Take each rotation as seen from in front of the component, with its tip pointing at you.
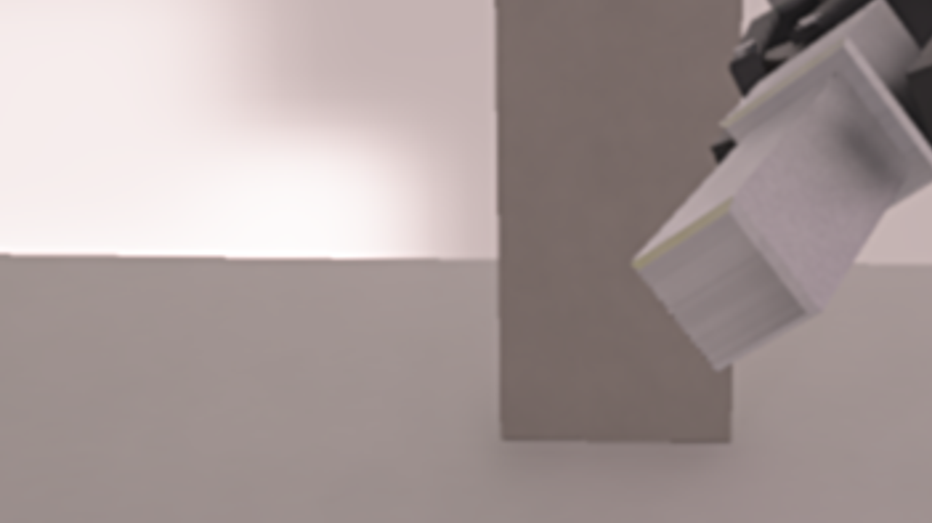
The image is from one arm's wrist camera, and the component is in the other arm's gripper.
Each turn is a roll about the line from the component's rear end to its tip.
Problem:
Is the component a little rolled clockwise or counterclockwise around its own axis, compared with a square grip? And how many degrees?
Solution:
Counterclockwise, 13°
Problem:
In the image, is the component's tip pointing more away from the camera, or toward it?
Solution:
Toward
